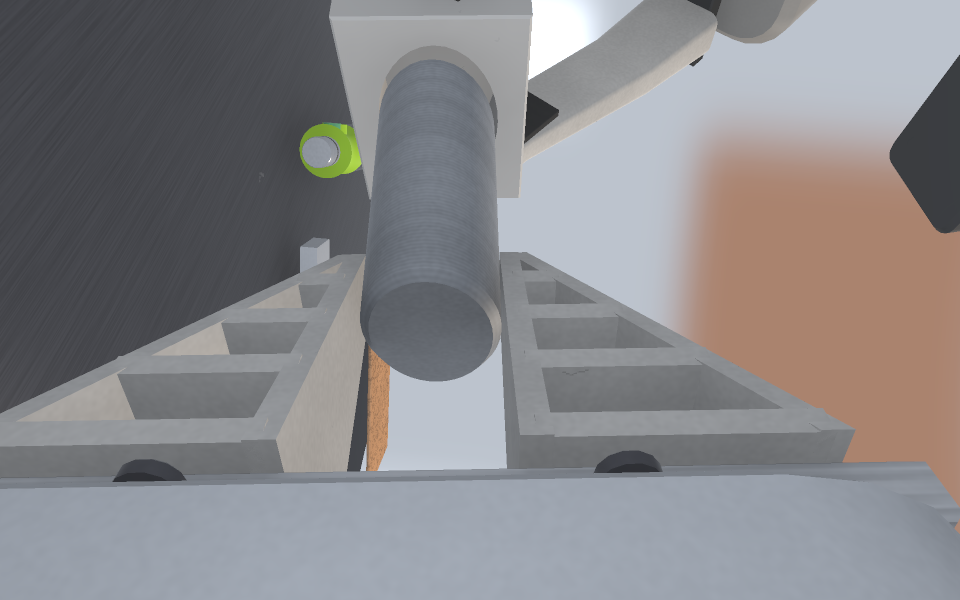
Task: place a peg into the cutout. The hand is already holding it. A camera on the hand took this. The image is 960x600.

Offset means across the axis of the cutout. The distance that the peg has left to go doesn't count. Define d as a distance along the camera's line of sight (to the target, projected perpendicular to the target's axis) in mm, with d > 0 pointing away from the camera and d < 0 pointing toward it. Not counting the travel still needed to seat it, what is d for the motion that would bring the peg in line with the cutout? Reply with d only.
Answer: 2
